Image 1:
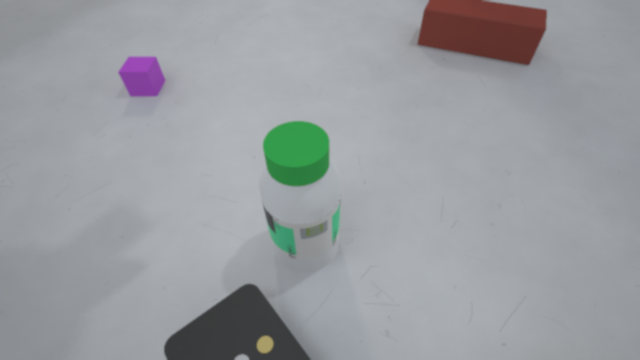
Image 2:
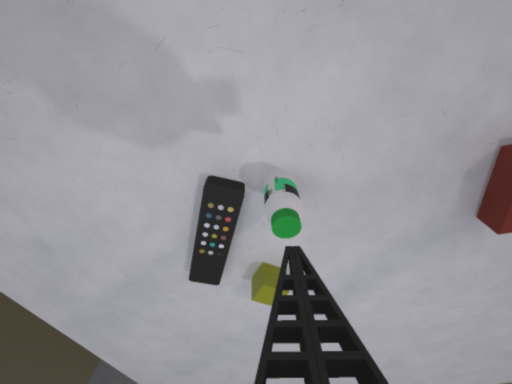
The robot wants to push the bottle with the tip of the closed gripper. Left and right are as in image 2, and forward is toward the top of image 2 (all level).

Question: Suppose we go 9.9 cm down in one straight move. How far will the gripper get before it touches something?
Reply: All the way
